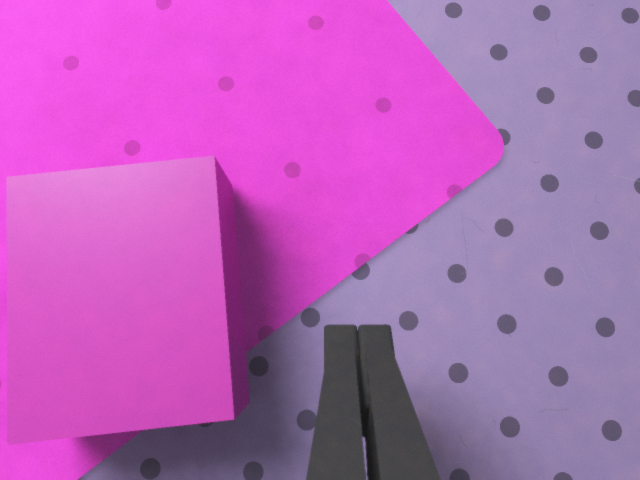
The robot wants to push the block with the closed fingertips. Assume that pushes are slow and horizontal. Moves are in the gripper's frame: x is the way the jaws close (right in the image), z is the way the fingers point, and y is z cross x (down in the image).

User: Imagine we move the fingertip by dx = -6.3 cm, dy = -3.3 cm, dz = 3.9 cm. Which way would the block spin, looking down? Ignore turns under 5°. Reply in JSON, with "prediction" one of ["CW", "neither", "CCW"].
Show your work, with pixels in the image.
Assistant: The push goes from [356, 340] to [134, 161].
In the image, it goes mostly left.
The center of mass is at [135, 296]. Projected to the push's height, it's at [121, 294].
The push's line passes above the center of mass.
Pushing left, above the center of mass, turns it counterclockwise.
Answer: {"prediction": "CCW"}

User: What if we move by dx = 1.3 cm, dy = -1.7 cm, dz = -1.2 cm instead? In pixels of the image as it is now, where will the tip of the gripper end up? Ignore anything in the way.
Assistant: [418, 333]
